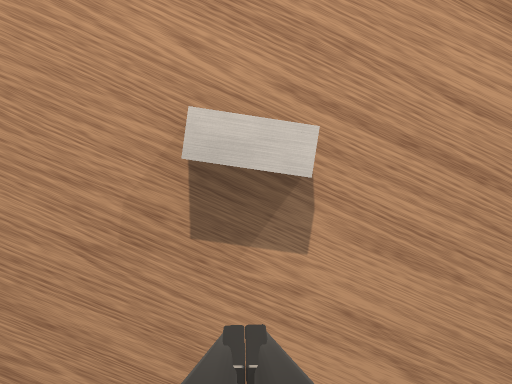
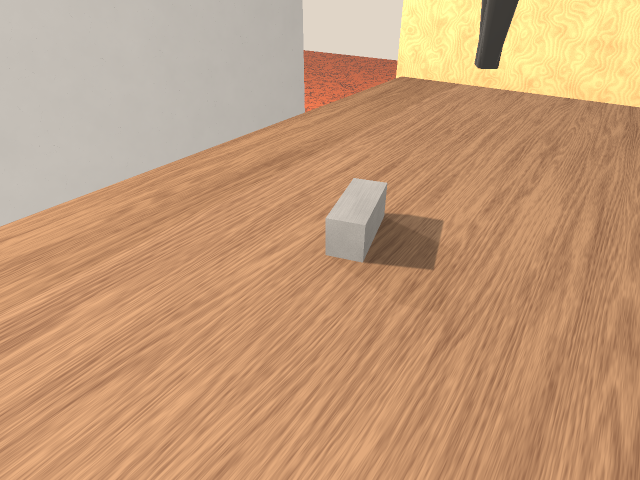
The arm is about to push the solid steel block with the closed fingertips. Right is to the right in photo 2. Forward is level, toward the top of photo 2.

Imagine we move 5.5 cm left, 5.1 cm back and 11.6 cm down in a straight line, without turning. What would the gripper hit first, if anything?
Nothing
